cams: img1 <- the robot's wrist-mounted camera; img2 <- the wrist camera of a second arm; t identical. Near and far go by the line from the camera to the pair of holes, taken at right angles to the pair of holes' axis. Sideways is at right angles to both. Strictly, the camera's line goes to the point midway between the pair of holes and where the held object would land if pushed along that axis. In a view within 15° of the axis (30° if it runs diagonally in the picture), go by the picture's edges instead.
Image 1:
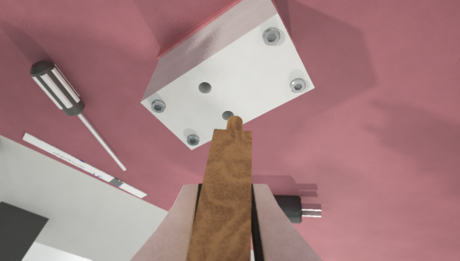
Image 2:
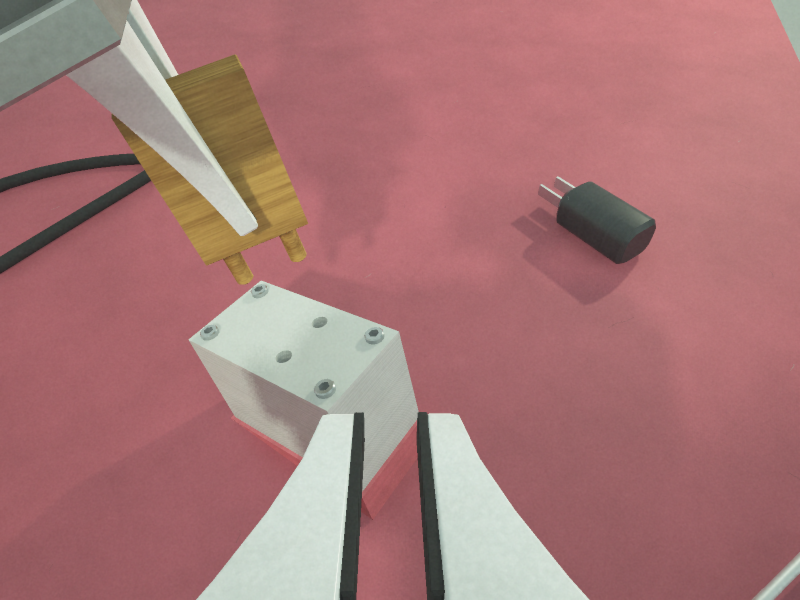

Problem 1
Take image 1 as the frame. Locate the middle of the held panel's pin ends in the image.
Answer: (234, 140)
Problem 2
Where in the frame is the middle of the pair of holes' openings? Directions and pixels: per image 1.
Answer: (216, 102)
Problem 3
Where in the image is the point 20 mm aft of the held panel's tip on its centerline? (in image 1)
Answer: (230, 184)
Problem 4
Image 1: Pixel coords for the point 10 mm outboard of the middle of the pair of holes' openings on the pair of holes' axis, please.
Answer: (216, 116)
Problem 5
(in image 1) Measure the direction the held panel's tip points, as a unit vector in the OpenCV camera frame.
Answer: [0.08, -0.60, 0.80]
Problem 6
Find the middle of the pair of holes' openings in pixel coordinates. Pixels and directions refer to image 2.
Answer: (302, 338)
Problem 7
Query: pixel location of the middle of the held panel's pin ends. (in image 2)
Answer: (272, 268)
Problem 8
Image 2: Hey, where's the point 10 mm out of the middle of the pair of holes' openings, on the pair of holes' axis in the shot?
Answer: (292, 316)
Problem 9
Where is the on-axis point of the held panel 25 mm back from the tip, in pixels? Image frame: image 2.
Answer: (238, 202)
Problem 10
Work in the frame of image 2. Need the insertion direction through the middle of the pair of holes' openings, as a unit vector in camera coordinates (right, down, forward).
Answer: [0.17, 0.75, 0.64]
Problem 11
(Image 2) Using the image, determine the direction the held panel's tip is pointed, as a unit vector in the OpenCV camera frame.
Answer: [0.20, 0.67, 0.71]
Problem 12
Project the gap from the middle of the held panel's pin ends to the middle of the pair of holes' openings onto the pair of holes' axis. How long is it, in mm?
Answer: 24.7 mm
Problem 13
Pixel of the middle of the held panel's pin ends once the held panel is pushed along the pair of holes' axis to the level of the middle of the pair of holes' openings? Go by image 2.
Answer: (296, 327)
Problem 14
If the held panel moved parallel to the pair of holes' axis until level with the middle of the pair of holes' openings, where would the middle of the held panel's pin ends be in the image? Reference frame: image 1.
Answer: (232, 101)
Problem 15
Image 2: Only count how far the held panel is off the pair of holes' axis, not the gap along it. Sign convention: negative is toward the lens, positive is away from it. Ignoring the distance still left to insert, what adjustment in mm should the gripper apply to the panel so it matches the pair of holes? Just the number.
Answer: -6.8
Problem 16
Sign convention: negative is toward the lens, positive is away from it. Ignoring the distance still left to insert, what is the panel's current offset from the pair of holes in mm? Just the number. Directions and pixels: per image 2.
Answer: 6.8
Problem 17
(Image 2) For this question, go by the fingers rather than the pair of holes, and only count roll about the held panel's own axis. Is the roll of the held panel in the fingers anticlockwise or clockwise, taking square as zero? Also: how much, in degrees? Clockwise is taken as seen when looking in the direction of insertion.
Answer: 0.2° clockwise
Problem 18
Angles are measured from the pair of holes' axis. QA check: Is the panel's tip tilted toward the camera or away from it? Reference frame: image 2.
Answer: The tip is tilted 5.2° away from the camera.
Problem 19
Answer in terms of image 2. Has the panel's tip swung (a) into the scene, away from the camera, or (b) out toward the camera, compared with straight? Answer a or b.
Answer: a
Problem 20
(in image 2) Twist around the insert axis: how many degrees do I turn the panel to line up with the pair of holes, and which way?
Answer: 34.0°, counterclockwise
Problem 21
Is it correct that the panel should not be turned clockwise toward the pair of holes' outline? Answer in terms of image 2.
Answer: Yes
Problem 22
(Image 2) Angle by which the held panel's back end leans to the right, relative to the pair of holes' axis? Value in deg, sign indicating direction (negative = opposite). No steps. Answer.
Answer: -4.0
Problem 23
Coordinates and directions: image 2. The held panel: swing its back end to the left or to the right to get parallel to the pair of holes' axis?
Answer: right
